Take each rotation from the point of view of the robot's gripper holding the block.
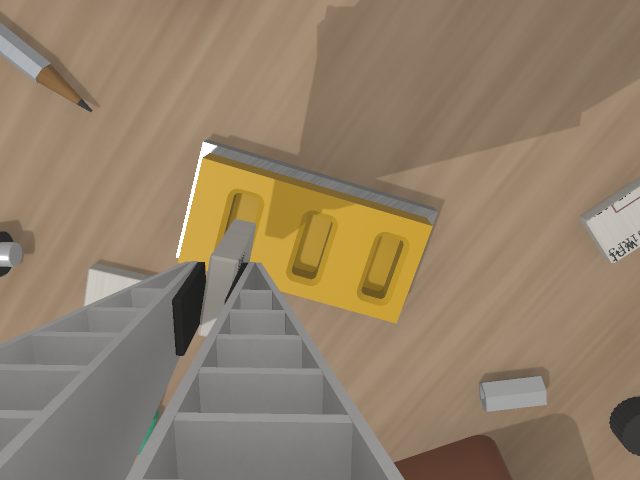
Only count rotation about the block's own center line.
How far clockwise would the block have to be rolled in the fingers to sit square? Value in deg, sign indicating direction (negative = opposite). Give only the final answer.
-11
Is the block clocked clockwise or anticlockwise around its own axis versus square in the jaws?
Clockwise
